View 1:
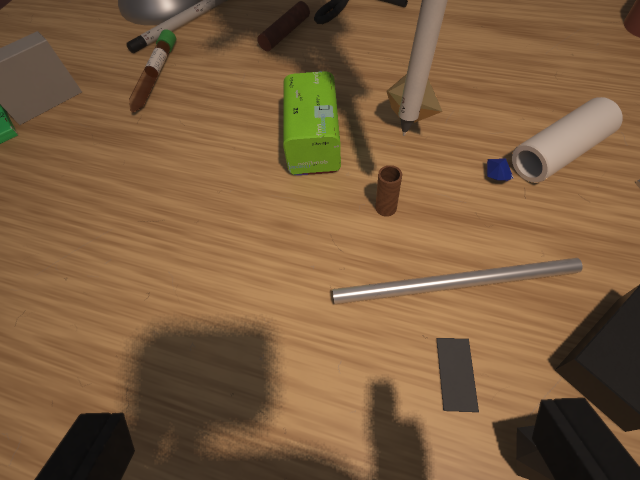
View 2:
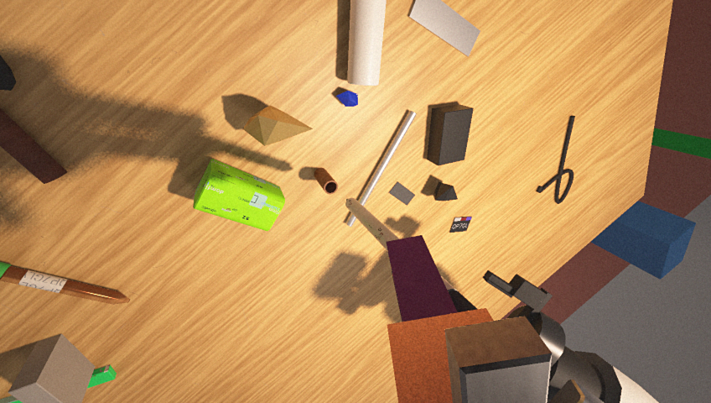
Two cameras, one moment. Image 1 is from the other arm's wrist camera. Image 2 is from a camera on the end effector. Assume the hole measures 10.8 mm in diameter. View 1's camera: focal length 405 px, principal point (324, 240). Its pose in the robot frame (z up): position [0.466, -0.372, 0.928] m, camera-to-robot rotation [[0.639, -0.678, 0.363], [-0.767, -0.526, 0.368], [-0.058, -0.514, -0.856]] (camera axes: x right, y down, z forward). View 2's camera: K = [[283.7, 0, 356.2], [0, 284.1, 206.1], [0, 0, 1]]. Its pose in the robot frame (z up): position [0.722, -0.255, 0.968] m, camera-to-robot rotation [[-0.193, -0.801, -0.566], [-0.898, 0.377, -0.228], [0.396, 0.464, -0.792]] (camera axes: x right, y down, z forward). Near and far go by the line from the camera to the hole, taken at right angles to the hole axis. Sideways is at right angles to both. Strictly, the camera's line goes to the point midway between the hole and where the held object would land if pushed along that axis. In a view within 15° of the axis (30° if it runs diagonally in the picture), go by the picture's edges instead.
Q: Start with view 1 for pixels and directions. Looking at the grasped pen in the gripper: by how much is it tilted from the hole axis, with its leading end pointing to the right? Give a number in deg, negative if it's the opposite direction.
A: -4
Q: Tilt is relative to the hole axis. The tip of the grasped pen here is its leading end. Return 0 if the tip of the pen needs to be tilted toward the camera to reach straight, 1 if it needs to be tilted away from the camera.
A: 1
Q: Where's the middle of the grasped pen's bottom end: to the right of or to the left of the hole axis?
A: Right
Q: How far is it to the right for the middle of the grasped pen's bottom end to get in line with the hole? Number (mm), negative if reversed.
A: -4.2
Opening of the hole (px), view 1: (390, 174)
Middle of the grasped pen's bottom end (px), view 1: (403, 135)
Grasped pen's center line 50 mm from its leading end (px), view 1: (427, 30)
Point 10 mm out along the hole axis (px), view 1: (391, 162)
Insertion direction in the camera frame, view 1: [0.06, 0.51, 0.86]
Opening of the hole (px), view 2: (331, 187)
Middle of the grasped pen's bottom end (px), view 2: (346, 199)
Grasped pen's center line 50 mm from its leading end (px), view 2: (370, 222)
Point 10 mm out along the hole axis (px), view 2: (334, 192)
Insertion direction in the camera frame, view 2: [-0.40, -0.46, 0.79]
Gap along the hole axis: 30.2 mm
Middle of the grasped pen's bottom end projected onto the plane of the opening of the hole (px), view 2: (334, 184)
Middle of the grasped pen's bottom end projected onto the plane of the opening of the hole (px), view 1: (397, 175)
